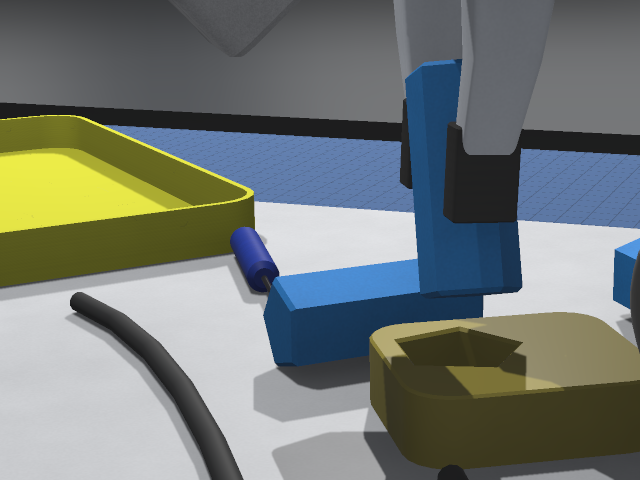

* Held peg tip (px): [471, 295]
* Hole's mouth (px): [457, 347]
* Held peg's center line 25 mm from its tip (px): [463, 194]
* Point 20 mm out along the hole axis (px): [457, 268]
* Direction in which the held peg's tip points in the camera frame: [0.07, 0.99, -0.08]
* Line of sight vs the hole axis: 71°
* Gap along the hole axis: 11.5 mm
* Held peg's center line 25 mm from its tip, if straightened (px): [472, 196]
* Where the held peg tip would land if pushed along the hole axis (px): [471, 339]
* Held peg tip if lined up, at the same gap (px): [457, 302]
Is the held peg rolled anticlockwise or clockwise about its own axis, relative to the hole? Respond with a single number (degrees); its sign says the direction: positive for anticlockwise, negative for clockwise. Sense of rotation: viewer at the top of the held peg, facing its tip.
1
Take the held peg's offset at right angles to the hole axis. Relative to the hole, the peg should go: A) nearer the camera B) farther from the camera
A
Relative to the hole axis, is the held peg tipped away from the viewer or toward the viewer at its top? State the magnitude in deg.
18° away
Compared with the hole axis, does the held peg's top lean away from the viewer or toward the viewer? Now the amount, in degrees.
18° away
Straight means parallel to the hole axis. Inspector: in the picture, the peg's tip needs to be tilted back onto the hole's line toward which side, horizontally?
Left
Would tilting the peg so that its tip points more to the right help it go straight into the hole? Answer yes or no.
no
